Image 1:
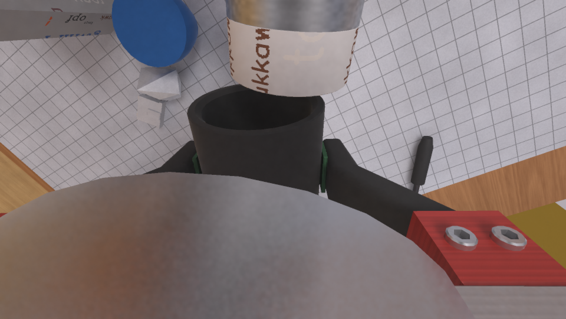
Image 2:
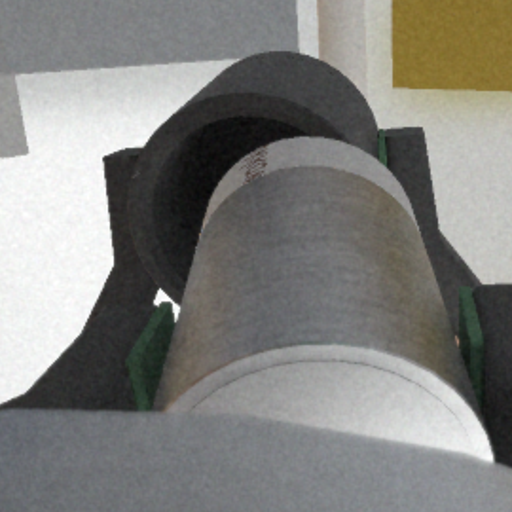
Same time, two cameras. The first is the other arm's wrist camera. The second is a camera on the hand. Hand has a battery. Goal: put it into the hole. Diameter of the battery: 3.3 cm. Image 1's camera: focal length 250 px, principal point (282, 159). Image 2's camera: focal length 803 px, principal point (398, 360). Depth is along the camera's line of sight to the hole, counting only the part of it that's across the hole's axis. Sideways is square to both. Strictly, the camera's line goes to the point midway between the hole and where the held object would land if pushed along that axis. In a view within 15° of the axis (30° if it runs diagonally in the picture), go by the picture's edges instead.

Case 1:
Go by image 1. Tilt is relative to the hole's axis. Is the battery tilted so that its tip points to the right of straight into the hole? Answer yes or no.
no

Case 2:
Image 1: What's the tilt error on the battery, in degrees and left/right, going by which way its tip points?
5° left

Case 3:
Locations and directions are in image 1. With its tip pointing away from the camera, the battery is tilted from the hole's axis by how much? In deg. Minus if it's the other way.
+4

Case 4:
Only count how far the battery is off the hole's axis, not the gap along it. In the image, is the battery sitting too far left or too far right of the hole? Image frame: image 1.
Right

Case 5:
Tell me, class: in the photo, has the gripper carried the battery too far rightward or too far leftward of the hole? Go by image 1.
It has carried it too far rightward.

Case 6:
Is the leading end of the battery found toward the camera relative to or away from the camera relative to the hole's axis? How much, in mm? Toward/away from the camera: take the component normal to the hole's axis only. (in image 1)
Toward, 1.4 mm

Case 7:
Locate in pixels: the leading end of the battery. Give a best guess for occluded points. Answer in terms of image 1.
(289, 74)

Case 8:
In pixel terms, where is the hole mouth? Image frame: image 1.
(257, 102)

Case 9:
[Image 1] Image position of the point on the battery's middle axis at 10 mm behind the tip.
(291, 35)

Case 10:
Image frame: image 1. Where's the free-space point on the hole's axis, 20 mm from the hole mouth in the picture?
(250, 29)

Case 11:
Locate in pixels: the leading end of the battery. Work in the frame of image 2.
(311, 241)

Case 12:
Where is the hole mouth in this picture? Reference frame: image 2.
(254, 223)

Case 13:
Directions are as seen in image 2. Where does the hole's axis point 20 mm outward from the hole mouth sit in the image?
(235, 268)

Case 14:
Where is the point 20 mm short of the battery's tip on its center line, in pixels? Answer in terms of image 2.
(313, 298)

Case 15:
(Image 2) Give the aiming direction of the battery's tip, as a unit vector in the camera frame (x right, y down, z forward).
[-0.11, -0.51, 0.85]

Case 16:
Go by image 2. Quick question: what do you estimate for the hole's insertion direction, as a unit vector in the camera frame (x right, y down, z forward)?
[-0.02, -0.47, 0.88]

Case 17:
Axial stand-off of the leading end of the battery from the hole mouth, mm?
8.5 mm

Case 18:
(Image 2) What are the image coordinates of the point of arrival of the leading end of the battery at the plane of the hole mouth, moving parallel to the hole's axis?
(315, 223)

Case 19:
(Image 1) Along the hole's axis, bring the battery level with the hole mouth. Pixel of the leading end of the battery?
(289, 102)

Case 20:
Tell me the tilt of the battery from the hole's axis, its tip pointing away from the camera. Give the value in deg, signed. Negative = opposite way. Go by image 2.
-1

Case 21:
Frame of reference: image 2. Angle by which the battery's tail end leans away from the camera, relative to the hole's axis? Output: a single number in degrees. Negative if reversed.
+1
